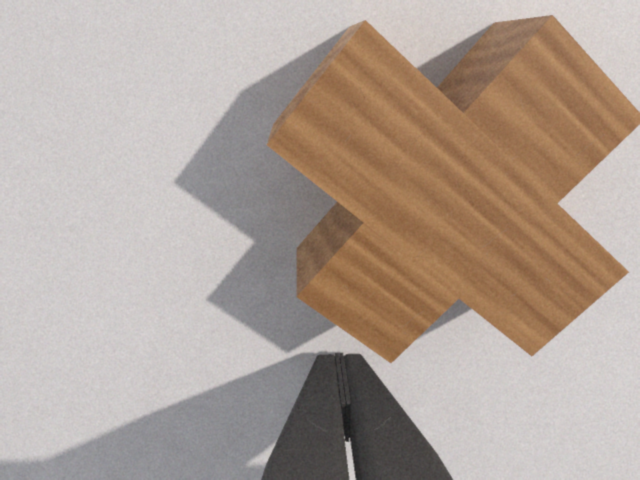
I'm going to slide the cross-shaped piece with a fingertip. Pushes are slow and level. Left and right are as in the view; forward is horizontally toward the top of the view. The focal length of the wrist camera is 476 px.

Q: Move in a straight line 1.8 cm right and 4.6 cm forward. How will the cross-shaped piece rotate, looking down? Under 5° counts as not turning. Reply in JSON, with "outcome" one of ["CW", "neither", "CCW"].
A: {"outcome": "neither"}

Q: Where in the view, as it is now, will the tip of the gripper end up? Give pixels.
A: [416, 211]

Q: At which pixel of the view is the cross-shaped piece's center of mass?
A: [442, 194]

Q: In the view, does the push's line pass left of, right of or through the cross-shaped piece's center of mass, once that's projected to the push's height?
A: Through it
